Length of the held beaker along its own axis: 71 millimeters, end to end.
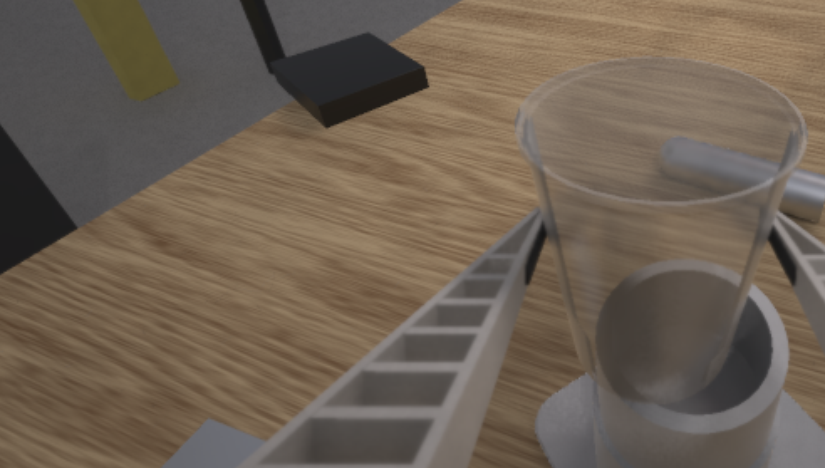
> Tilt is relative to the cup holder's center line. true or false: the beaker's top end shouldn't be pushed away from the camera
true
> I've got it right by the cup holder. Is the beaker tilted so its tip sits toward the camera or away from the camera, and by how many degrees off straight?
Tip toward the camera, 3.5°
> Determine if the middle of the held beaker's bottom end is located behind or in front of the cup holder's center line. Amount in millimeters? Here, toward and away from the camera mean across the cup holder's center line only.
In front, 2 mm
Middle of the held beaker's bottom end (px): x=651, y=330
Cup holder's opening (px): x=691, y=333
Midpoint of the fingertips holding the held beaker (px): x=655, y=215
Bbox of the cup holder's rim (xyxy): [611, 269, 772, 414]
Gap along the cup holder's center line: 3 mm
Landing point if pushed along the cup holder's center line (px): x=651, y=335
